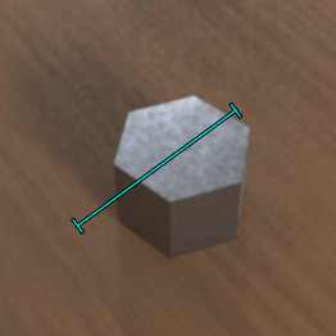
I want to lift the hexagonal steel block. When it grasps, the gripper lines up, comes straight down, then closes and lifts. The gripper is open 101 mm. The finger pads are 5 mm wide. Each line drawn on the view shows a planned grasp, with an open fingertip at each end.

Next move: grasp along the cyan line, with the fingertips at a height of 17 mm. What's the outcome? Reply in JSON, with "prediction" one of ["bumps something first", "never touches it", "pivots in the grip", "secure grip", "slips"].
{"prediction": "secure grip"}
